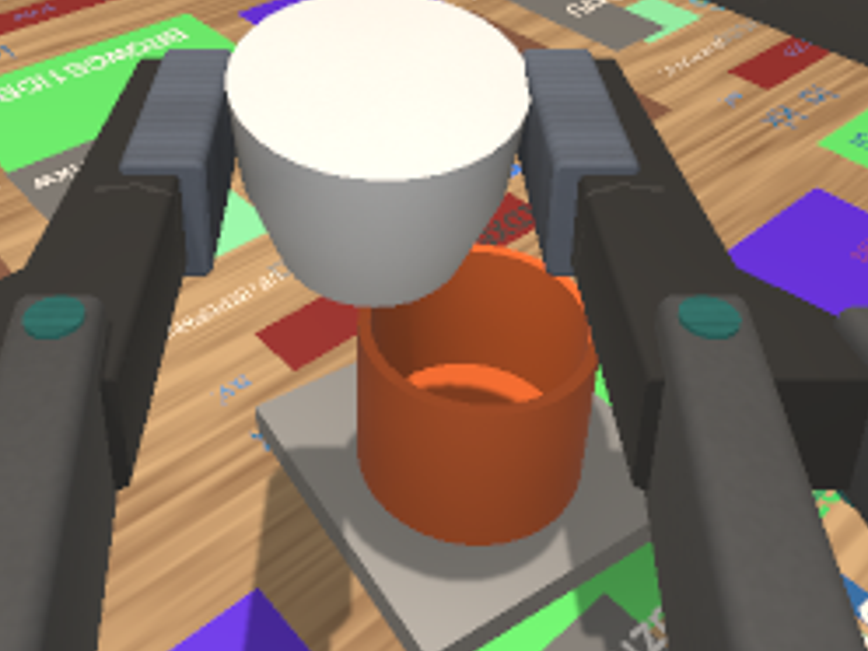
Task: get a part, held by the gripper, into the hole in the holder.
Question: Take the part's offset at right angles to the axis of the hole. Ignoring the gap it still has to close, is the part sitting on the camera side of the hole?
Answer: Yes
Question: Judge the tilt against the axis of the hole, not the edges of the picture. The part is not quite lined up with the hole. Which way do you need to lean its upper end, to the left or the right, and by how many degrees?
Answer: To the left, 2°
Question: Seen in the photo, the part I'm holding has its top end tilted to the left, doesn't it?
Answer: No
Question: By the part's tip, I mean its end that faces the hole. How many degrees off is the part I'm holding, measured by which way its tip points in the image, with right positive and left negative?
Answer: -2°
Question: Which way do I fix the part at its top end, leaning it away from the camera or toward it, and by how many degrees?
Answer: Away from the camera, 8°
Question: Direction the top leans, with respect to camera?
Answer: Toward the camera.
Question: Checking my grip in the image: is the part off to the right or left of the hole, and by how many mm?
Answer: Left, 15.5 mm
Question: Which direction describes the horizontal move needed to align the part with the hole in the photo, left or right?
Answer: Right
